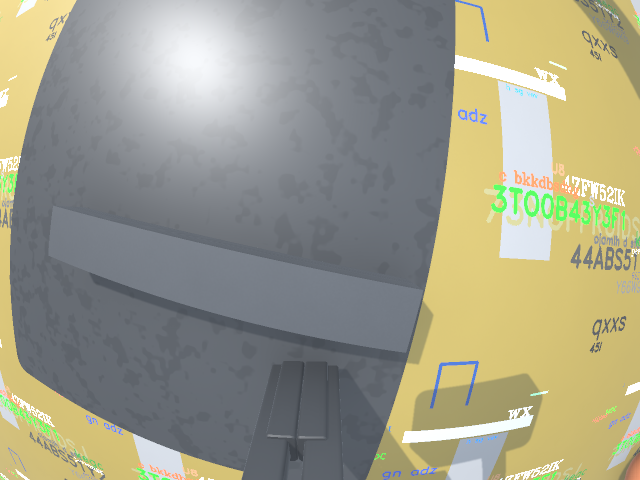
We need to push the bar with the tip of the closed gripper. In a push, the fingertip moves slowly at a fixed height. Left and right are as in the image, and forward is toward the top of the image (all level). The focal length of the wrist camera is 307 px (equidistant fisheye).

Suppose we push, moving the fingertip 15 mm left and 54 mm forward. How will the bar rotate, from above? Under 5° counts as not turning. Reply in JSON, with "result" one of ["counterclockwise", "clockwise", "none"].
{"result": "counterclockwise"}
